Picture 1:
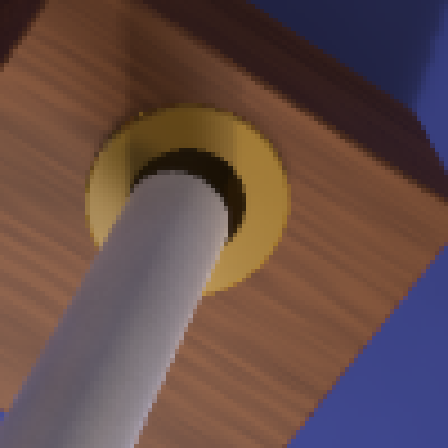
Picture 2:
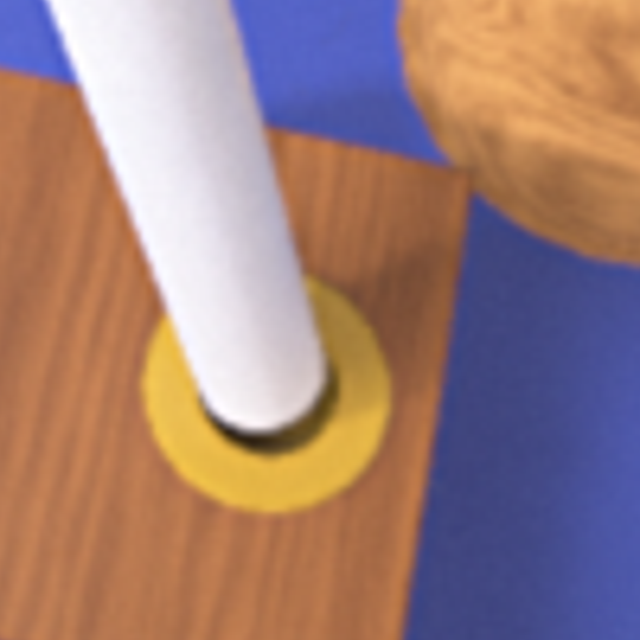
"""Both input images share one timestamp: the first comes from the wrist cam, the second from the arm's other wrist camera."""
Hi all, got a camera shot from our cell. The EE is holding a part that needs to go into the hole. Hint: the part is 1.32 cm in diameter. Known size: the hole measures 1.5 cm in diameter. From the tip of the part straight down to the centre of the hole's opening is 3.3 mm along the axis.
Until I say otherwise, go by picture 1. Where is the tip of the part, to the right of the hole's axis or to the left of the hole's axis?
Left

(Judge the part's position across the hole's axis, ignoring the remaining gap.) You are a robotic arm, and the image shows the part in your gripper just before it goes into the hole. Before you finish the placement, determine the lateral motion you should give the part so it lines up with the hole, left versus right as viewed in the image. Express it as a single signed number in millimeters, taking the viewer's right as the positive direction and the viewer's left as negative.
+1.4 mm

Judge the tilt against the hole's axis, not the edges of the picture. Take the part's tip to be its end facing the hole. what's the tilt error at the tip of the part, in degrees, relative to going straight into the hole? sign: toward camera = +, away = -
+5°

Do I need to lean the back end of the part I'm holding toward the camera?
Yes.

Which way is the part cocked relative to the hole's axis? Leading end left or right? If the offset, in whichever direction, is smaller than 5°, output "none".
Right

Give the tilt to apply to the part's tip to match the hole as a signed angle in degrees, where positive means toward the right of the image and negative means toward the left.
-17°

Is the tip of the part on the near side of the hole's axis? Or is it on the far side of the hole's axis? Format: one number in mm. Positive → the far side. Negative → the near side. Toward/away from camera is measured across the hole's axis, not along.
0.4

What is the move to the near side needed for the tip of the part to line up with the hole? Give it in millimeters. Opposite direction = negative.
0.4
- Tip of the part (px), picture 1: (177, 218)
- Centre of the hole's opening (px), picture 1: (187, 204)
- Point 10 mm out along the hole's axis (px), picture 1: (191, 234)
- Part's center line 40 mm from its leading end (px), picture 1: (86, 399)
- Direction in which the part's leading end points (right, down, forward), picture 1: [0.28, -0.43, 0.86]
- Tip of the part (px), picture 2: (260, 368)
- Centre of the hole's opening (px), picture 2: (267, 385)
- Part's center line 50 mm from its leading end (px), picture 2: (179, 119)
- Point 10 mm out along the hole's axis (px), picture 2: (277, 365)
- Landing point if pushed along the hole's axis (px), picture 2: (257, 375)
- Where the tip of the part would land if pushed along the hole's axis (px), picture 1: (176, 208)

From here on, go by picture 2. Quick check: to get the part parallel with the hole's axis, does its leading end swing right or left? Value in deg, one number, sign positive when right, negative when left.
-12

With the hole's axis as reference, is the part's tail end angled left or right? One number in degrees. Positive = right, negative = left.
-12
